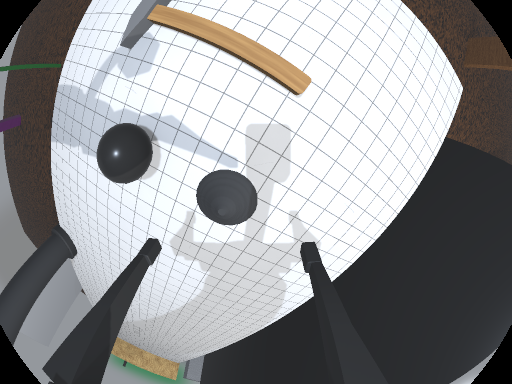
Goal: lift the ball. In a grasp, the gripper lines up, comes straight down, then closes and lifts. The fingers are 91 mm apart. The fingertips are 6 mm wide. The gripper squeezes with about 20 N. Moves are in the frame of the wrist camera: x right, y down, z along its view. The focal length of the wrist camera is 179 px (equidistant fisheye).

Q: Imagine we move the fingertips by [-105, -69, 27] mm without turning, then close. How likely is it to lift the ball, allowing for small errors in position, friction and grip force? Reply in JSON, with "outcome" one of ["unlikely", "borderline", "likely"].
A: {"outcome": "likely"}
